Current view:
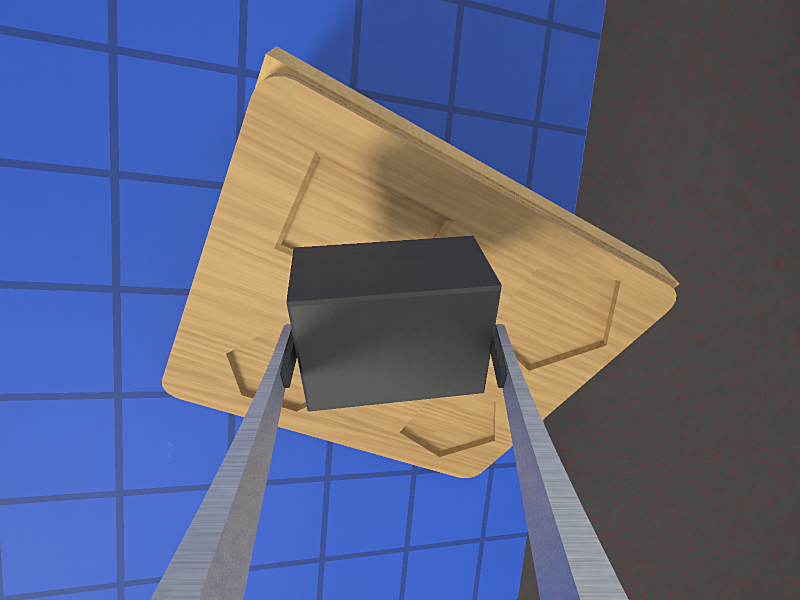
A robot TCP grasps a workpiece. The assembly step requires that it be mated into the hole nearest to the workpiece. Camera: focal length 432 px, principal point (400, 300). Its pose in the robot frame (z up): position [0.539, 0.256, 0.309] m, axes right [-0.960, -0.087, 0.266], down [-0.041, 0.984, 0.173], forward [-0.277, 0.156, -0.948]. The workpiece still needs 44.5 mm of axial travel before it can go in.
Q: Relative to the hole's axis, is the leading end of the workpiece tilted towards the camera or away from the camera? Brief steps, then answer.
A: If it were straight, the workpiece would be seen about 37° from end-on
It's seen about 36° from end-on
Its rear end leans 37 - 36 = 1° towards the camera, so its leading end points away from the camera
So: away
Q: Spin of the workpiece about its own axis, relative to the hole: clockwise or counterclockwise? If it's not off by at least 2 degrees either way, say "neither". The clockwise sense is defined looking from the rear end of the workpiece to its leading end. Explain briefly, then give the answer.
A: Across its leading end, its midline runs from (305, 301) to (464, 288)
Matched to the hole, that would run from (311, 267) to (452, 318)
So it's rolled about 29° counterclockwise
So: counterclockwise
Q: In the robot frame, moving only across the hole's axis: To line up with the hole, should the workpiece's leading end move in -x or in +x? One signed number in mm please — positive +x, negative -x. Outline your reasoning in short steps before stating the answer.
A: Move right ≈ -9.7 mm, along [-0.98, -0.05, 0.21]
Move away from the camera ≈ 1.9 mm, along [-0.14, 0.88, -0.45]
x: -9.7 × -0.98 + 1.9 × -0.14 = 9.2 mm
So: 9.2
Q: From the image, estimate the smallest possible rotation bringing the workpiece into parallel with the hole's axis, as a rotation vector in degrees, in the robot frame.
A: [-2, 5, -2]
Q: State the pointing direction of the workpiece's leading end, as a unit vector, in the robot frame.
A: [-0.07, -0.44, -0.90]
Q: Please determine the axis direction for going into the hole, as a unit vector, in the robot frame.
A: [-0.16, -0.47, -0.87]
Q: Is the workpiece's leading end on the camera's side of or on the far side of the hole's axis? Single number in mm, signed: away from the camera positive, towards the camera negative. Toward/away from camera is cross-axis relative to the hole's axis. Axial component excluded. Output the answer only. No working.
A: -1.9
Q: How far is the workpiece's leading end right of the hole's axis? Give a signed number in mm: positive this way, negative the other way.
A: 9.7
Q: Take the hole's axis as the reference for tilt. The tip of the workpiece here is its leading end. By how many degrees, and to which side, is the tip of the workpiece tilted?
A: 6° to the left
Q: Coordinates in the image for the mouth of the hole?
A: (362, 234)
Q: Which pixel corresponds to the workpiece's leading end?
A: (386, 294)
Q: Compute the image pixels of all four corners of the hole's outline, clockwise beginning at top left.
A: (318, 158), (447, 222), (398, 296), (280, 246)
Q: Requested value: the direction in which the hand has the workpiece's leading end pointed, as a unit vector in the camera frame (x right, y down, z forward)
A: [-0.13, -0.58, 0.80]
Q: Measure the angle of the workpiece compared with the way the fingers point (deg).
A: 9
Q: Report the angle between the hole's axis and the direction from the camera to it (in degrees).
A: 29
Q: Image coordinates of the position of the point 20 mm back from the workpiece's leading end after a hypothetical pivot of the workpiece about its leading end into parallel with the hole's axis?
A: (387, 333)
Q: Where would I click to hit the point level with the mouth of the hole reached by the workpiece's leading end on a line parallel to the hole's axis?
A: (385, 231)
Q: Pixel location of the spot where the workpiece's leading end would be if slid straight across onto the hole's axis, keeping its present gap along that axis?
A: (358, 298)
